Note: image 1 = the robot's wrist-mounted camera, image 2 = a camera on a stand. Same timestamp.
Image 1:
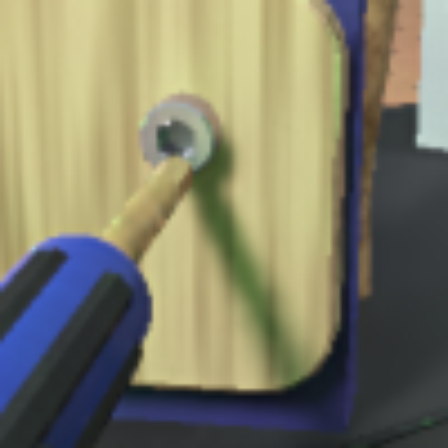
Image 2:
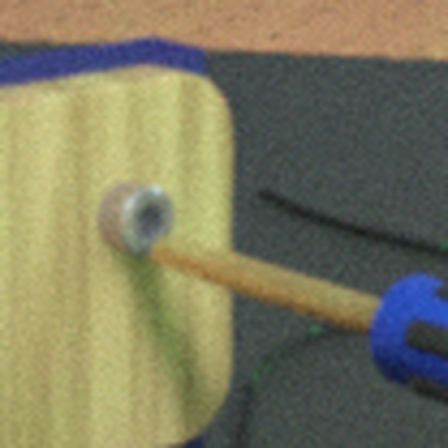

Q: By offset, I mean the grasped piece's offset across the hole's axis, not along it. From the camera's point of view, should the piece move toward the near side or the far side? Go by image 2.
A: Toward the near side.

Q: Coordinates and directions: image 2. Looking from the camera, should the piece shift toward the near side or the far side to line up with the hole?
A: Near side

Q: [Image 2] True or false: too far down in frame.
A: True
